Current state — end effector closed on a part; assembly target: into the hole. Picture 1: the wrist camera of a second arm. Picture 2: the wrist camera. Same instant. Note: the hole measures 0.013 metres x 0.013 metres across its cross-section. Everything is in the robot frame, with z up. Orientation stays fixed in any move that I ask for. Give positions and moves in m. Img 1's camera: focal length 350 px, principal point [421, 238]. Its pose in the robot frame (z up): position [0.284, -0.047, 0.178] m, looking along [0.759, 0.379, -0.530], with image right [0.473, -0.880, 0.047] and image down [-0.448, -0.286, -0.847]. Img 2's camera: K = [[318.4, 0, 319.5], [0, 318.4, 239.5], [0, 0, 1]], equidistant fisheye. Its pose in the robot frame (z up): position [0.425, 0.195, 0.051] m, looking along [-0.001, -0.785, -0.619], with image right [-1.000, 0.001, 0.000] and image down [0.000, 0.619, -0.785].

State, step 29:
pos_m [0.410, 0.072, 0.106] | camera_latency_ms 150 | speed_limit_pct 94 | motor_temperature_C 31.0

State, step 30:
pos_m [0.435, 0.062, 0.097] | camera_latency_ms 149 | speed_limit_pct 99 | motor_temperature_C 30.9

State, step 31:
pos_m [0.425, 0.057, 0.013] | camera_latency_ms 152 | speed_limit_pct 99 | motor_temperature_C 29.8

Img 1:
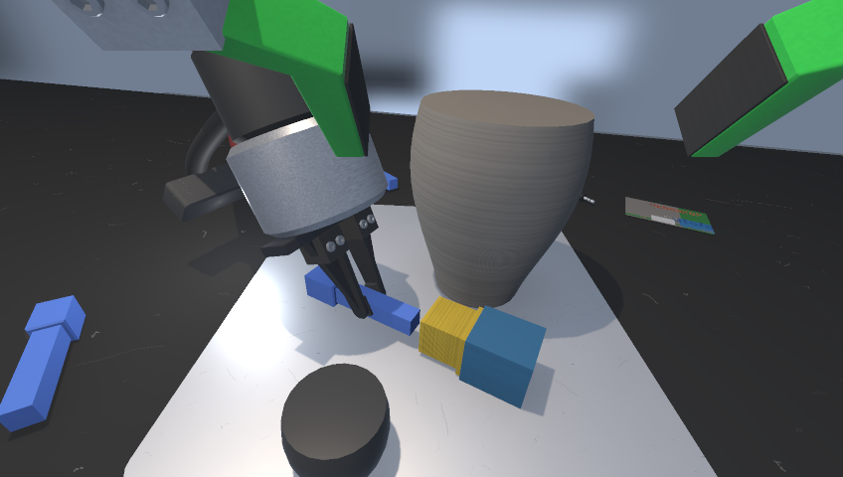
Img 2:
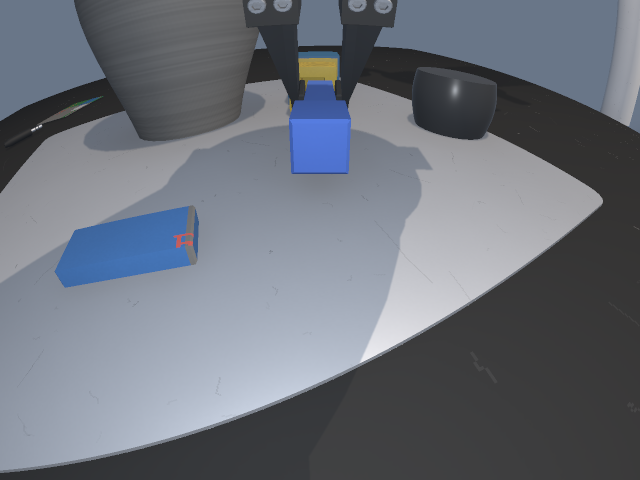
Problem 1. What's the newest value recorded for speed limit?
99%
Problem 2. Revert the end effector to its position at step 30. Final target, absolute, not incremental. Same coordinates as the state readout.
[0.435, 0.062, 0.097]
